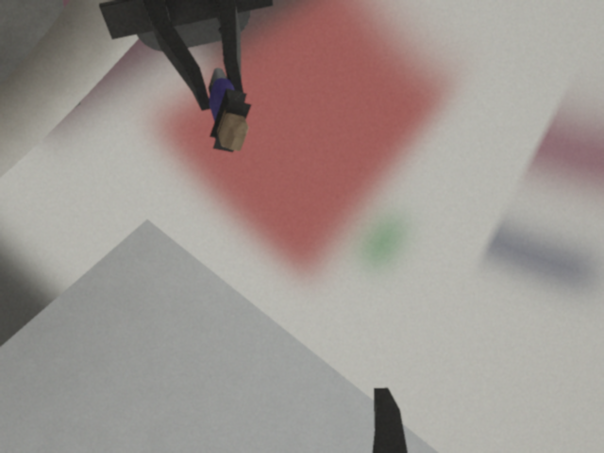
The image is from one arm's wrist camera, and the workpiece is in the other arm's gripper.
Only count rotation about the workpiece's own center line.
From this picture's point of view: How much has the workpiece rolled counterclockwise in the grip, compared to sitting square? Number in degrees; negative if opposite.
-30
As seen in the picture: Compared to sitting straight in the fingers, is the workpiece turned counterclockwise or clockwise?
Clockwise
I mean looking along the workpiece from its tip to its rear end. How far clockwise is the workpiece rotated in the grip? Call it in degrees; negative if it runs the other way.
30
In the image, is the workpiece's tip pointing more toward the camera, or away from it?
Toward
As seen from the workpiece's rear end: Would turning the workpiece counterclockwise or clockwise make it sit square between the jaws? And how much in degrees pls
30° clockwise
